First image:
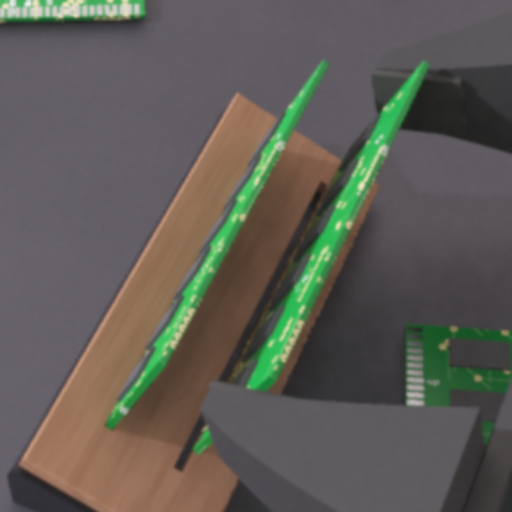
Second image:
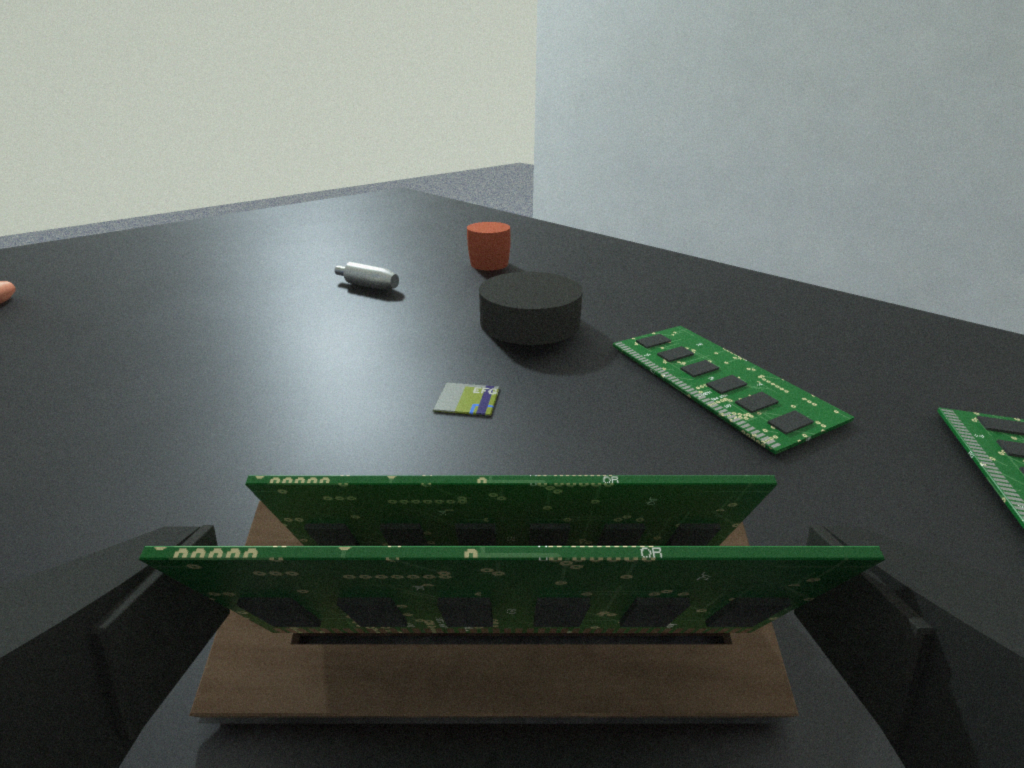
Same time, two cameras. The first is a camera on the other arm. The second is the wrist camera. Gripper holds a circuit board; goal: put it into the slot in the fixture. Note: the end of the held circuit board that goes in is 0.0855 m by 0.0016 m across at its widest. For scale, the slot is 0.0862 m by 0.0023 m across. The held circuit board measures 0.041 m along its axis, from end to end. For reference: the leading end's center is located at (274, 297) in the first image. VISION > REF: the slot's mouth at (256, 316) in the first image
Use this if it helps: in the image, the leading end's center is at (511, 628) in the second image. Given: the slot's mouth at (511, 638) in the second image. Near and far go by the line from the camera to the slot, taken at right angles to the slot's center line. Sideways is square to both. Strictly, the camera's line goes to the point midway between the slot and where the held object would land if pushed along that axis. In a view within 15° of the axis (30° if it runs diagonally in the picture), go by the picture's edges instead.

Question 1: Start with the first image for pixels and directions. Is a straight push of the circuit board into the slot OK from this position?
Yes. It's lined up and straight, so slide it straight in.
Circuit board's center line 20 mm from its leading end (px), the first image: (312, 256)
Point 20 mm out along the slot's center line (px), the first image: (292, 277)
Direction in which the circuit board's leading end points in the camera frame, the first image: [-0.37, 0.35, 0.86]
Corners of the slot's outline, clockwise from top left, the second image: (300, 631), (722, 631), (725, 644), (297, 644)
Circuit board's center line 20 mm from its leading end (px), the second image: (511, 599)
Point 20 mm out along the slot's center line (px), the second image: (511, 613)
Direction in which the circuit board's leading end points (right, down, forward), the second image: [0.00, 0.61, 0.80]
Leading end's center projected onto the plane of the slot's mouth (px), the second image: (511, 639)
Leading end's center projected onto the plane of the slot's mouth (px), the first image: (257, 316)
